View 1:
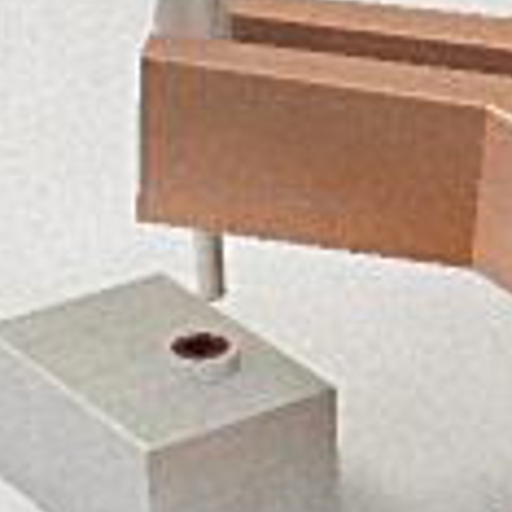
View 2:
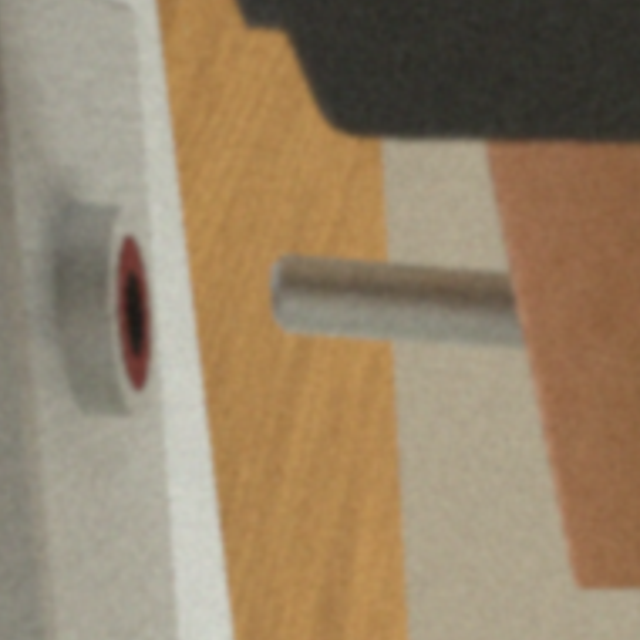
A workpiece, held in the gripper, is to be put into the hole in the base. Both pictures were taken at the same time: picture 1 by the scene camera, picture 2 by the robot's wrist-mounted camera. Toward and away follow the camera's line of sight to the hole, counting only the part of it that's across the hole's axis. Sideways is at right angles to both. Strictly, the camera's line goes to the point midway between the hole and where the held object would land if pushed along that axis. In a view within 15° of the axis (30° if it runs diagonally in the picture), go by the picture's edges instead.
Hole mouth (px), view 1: [200, 346]
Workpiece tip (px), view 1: [212, 296]
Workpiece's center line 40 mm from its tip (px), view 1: [191, 9]
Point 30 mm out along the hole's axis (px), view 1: [186, 139]
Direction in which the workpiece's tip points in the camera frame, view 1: [0.01, 0.78, 0.63]
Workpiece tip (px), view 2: [274, 292]
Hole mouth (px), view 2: [133, 314]
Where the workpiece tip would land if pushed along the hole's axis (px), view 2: [125, 280]
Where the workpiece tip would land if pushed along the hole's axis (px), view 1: [215, 348]

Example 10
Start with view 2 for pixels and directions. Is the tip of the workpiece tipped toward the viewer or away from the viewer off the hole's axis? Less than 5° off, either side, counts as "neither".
neither

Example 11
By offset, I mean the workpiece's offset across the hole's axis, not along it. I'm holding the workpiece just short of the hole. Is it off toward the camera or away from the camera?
It's off toward the camera.

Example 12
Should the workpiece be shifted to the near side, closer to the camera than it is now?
No

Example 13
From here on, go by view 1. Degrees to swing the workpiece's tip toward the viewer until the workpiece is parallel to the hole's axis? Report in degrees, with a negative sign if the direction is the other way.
0
